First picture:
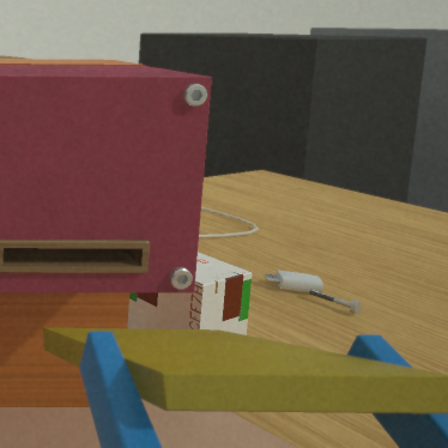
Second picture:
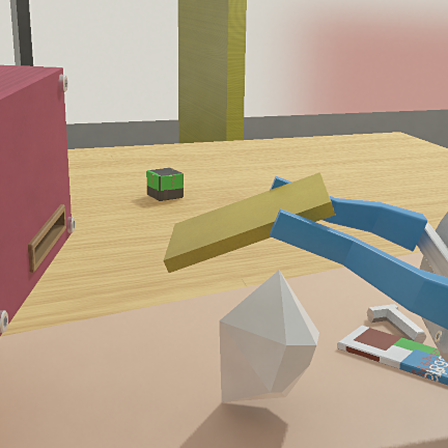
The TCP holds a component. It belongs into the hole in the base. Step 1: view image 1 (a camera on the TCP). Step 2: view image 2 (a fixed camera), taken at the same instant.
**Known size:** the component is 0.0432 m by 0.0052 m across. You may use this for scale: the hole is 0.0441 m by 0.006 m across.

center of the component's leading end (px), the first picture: (131, 339)
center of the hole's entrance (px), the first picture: (72, 257)
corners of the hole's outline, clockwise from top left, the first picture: (3, 248), (142, 248), (141, 266), (2, 266)
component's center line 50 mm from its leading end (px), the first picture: (258, 377)
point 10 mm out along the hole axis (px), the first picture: (83, 270)
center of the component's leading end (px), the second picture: (171, 246)
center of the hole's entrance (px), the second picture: (50, 236)
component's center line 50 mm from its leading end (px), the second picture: (295, 203)
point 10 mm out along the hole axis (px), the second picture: (77, 236)
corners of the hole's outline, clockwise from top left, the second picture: (64, 211), (64, 225), (35, 264), (34, 248)
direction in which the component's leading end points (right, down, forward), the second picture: [-0.94, 0.33, 0.07]
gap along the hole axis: 45.0 mm
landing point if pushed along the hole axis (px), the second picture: (51, 243)
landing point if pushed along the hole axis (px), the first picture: (71, 266)

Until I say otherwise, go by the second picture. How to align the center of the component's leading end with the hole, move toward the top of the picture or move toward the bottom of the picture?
up

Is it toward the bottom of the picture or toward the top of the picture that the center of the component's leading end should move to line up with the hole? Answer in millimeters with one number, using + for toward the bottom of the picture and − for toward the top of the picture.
-2.9

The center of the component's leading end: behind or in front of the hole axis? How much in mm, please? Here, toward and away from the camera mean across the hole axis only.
behind, 0.8 mm

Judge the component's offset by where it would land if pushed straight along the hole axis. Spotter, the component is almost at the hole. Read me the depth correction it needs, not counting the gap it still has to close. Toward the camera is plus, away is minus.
+0.8 mm

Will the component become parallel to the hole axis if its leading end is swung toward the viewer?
yes

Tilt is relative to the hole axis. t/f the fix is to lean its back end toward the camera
false

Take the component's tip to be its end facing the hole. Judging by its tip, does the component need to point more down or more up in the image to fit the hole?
up

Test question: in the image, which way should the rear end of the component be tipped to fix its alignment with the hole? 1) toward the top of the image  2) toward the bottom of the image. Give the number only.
2

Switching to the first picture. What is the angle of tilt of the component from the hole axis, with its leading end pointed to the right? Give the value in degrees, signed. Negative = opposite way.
-0.4
